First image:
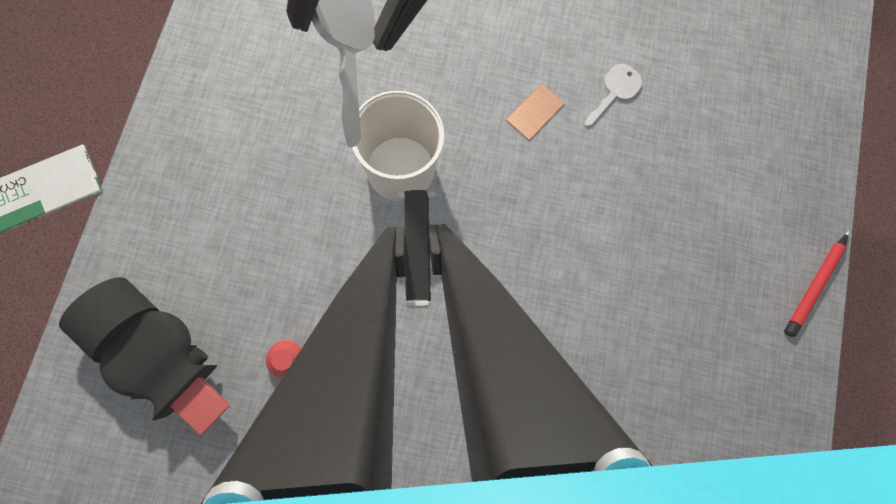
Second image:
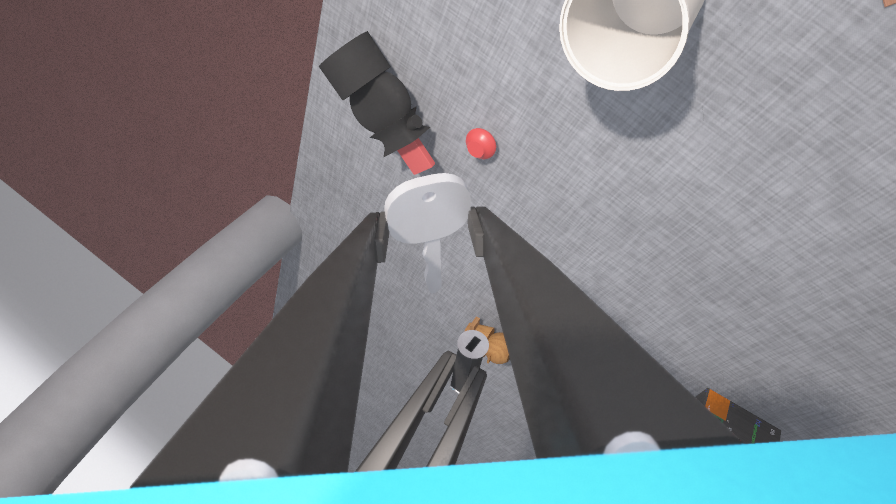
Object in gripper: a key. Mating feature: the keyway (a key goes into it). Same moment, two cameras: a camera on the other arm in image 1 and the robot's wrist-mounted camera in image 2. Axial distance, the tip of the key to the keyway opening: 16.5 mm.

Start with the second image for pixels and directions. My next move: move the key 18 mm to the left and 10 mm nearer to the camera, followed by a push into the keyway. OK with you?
Not yet. That move goes the wrong way. Swing the key's rear end 5° to the right and 3° further from the camera, pivoting on its tip. Twist it 37° anticlockwise, as seen from its rear end. Shift the key 18 mm to the right and 10 mm nearer to the camera. Then slide it straight in.

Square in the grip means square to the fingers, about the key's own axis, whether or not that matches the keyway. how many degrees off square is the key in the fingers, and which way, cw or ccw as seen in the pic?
13° ccw

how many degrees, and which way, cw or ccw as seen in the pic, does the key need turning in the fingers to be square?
13° cw
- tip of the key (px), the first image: [352, 146]
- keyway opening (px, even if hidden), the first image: [416, 194]
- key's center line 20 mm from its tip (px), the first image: [348, 85]
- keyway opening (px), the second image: [473, 344]
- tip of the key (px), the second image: [432, 290]
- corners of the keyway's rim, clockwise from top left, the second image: [474, 335], [481, 340], [471, 352], [464, 348]
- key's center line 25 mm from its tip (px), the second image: [430, 250]
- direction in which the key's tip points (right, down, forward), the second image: [0.01, 0.59, 0.81]
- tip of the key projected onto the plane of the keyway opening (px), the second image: [430, 314]
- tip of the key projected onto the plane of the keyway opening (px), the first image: [352, 196]

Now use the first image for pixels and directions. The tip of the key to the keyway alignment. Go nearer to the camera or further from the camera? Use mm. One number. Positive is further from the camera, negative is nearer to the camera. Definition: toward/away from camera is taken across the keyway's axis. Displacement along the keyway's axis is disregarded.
-3

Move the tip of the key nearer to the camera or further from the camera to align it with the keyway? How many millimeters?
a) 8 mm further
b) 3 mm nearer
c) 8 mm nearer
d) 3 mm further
b

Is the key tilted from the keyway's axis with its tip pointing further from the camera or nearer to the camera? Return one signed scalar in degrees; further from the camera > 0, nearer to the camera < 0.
+4

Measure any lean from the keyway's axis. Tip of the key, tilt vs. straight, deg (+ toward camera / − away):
-4°
